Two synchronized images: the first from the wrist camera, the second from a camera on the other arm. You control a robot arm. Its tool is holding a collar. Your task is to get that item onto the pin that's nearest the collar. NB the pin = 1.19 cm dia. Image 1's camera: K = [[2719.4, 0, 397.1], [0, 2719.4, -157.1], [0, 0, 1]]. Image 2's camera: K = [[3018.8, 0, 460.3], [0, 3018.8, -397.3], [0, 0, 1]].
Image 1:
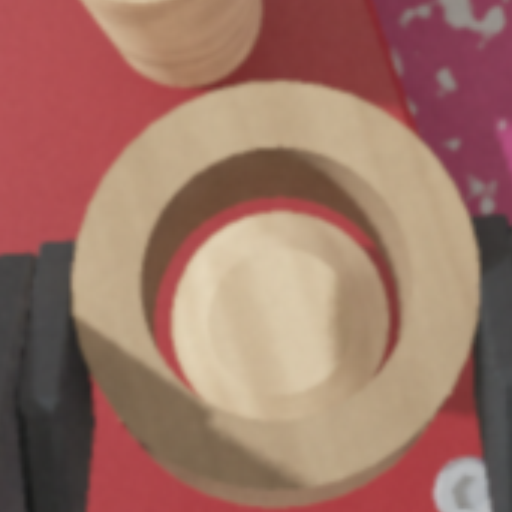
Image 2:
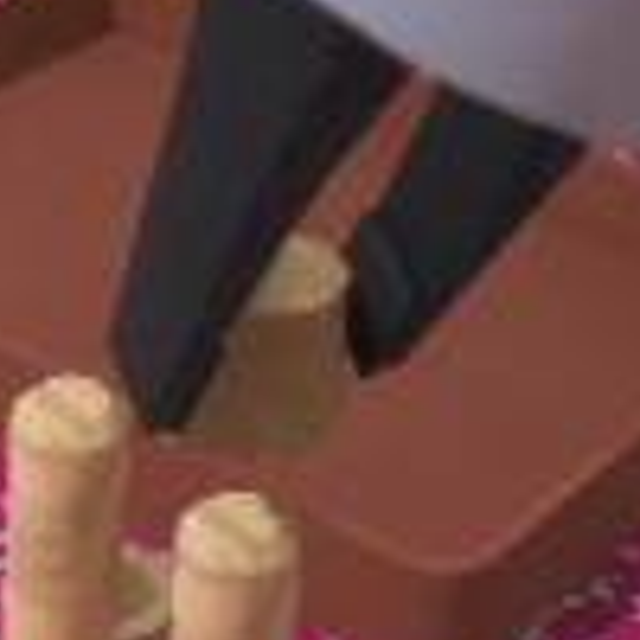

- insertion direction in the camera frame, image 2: [-0.09, 0.94, 0.34]

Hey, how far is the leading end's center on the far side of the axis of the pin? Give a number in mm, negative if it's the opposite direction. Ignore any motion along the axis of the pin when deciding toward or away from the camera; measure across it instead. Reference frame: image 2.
0
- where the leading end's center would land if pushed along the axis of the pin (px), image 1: (280, 318)
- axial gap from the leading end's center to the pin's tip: 12 mm
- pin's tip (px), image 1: (280, 321)
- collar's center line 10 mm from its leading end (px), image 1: (277, 294)
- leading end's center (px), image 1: (277, 319)
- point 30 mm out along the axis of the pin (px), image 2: (260, 246)

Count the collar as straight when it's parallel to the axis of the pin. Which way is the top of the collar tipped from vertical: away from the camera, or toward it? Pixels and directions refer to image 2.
away

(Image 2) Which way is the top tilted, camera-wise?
Away from the camera.
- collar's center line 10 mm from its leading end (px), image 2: (249, 315)
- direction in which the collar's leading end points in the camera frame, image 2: [-0.03, 0.97, 0.23]
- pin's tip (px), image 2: (240, 517)
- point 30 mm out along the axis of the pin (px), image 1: (273, 325)
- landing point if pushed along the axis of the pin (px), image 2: (240, 516)
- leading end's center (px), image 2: (247, 413)
